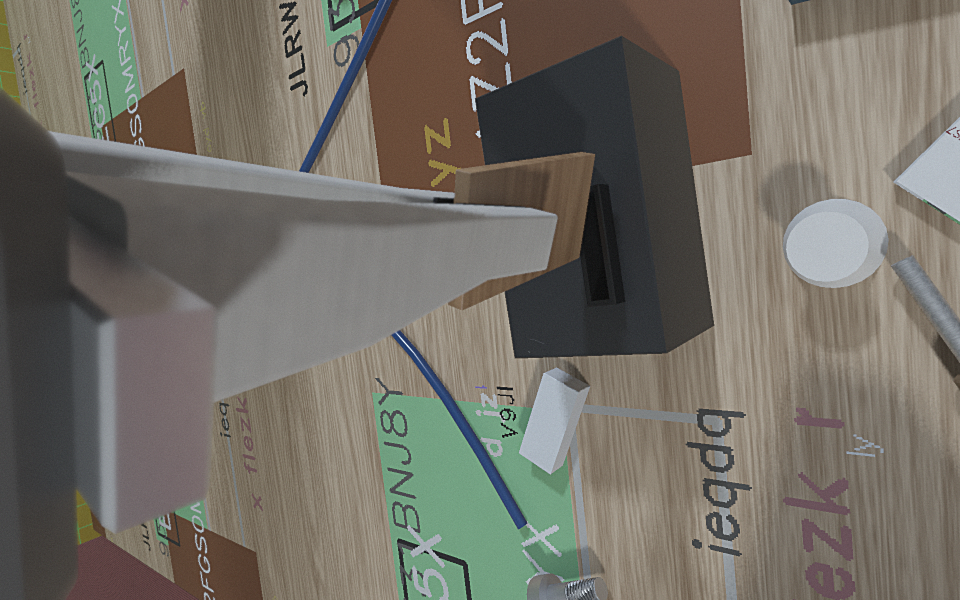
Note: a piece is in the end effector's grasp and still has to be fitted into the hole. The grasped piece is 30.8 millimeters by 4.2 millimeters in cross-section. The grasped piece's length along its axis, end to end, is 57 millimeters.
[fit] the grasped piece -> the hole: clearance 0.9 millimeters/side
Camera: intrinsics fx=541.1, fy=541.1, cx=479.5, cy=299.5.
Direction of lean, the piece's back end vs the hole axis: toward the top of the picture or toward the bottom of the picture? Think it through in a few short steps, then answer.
Tip at [580, 206]
10 mm back along its center line: [564, 211]
If it were straight, that would be at [563, 206]
The difference has a component of 5.3 px toward the bottom of the picture
At about 3.6 px/mm, that's 5.3 / 3.6 = 1.5 mm
Its back end leans asin(1.5 / 10) = 9° that way, so its tip points toward the top of the picture
=> Down
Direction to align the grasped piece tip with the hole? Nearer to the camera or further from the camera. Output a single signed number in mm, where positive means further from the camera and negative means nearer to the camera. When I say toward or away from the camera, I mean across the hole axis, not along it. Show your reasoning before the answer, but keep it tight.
Tip at [580, 206], hole at [592, 246]
Gap along the axis ≈ 3.9 mm
Pushed straight in, it lands at [586, 206]
Its miss has a component of 5.0 px further from the camera
Scale that way ≈ 3.03 px/mm
Offset = 5.0 / 3.03 = 1.7 mm
=> -1.7
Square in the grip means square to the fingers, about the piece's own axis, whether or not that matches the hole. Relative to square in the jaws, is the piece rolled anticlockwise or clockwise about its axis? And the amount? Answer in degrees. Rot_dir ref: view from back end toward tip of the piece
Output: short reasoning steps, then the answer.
Across its tip, its midline runs from [573, 255] to [588, 153]
Square in the fingers, that would run from [573, 256] to [588, 153]
So it's rolled about 0°
=> 0°
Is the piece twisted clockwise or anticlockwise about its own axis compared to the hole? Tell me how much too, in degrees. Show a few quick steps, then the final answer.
Across its tip, its midline runs from [573, 255] to [588, 153]
Matched to the hole, that would run from [591, 257] to [569, 154]
So it's rolled about 23° clockwise
=> Clockwise, 23°
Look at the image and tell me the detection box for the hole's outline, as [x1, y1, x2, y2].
[575, 191, 609, 301]
